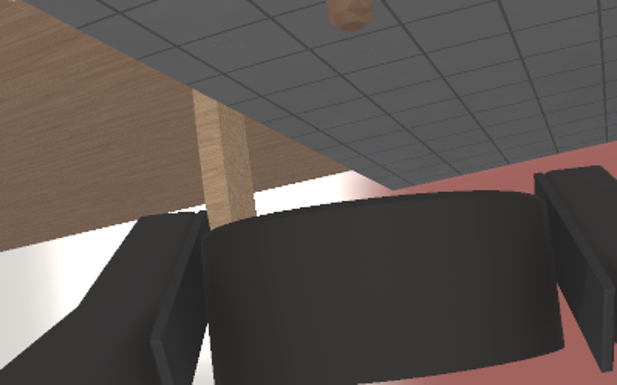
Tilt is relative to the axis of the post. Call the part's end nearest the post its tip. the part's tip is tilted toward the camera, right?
yes

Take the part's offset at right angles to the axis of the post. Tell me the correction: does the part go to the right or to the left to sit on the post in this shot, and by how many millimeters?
To the right, 1.6 millimeters

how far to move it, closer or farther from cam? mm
closer, 1.0 mm

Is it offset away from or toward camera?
Away

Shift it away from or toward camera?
Toward

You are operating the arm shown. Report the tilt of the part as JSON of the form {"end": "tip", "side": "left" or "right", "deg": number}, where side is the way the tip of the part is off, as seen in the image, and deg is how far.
{"end": "tip", "side": "right", "deg": 3}

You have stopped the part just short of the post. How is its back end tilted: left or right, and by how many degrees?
Left, 3°

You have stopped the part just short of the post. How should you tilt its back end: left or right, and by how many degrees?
Right, 3°
